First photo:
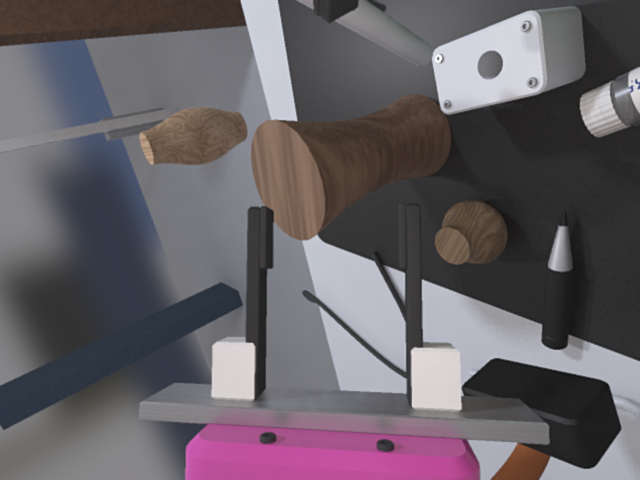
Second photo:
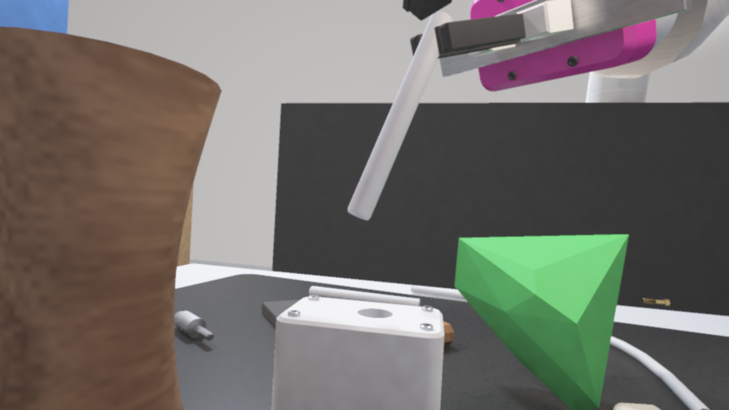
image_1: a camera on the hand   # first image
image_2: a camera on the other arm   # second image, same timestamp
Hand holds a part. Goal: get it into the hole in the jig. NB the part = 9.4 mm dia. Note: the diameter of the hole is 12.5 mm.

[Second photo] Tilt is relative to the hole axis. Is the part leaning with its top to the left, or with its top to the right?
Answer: Top to the right

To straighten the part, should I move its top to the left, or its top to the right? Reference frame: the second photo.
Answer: Top to the left

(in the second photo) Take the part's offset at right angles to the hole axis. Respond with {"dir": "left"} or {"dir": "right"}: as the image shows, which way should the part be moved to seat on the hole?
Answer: {"dir": "right"}

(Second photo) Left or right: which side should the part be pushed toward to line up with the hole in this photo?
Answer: right

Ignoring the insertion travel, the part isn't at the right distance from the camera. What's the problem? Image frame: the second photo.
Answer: It's too far from the camera.

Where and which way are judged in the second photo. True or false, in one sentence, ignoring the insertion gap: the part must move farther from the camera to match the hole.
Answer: False, it must not move farther from the camera.

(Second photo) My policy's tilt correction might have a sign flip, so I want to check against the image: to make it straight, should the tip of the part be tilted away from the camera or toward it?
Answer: The tip should be tilted away from the camera.
